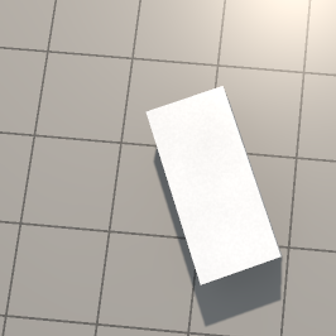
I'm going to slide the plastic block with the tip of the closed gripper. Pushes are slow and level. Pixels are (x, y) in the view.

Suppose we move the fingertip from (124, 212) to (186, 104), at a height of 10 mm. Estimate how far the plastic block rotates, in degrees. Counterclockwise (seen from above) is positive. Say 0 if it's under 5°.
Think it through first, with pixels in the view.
In the view, it goes mostly up.
The center of mass is at (216, 186).
The push's line passes left of the center of mass.
Pushing up, left of the center of mass, turns it clockwise.
Answer: -29
